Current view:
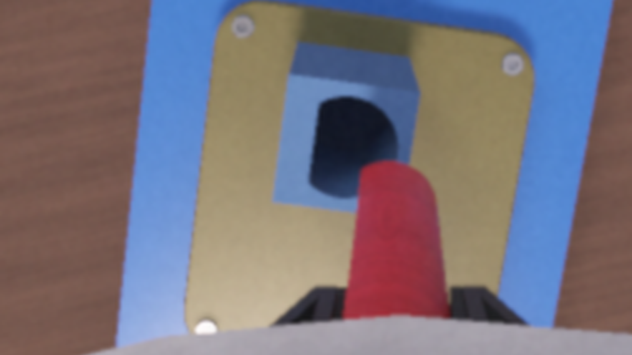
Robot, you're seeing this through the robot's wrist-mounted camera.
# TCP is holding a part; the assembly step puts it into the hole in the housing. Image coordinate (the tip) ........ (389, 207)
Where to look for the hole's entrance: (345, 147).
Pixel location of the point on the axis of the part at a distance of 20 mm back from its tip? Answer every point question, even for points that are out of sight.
(388, 242)
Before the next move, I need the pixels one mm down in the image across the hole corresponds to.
5.6
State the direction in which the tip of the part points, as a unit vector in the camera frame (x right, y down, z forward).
[0.01, -0.22, 0.98]
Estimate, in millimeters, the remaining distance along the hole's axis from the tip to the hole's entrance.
Hard to tell when looking along the axis: probably 0 to 22 mm. A side view would settle it.
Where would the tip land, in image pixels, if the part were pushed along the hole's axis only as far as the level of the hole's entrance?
(387, 192)
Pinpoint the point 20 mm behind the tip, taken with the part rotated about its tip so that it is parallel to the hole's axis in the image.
(393, 243)
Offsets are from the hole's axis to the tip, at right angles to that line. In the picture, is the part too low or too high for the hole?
It's too low in the picture.
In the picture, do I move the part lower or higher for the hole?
Move it higher in the picture.
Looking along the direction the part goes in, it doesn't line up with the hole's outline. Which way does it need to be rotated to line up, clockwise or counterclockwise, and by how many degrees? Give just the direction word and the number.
clockwise 9
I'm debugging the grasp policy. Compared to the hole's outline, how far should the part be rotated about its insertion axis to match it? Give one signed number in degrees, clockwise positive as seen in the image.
9°
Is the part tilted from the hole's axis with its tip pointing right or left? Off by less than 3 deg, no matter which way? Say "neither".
neither
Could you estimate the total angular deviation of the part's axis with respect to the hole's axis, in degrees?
2
